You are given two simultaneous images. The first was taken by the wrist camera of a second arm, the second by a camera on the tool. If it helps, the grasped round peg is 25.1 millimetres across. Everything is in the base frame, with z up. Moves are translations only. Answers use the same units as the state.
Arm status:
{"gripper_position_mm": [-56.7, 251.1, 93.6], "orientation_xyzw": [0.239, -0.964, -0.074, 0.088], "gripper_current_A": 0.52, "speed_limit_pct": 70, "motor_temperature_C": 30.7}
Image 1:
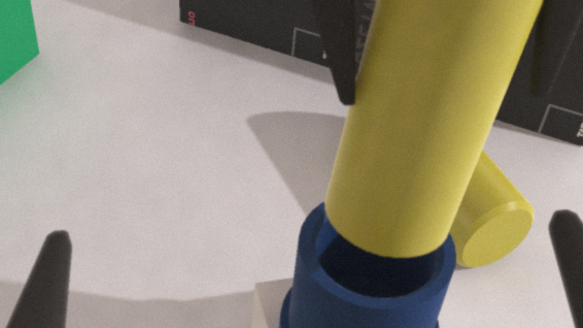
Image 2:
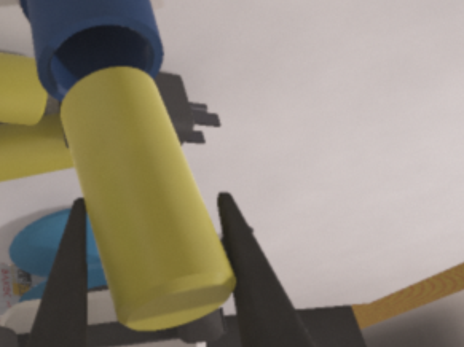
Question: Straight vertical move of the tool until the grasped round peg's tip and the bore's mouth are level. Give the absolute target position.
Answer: [-56.7, 251.1, 83.6]
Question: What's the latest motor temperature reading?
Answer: 30.7 C
